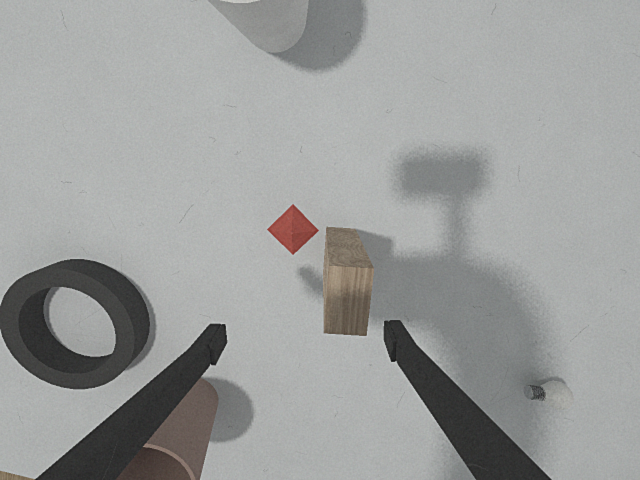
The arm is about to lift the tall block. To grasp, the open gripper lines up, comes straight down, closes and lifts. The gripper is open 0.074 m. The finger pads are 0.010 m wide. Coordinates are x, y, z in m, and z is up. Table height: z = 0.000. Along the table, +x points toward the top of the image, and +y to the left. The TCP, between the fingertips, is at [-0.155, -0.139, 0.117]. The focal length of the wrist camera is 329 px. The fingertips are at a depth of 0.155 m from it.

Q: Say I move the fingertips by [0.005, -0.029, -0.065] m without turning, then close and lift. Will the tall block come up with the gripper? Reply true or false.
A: true

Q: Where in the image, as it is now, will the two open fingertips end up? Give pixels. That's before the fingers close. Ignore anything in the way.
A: [298, 275] and [410, 272]

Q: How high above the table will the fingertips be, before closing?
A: 0.053 m
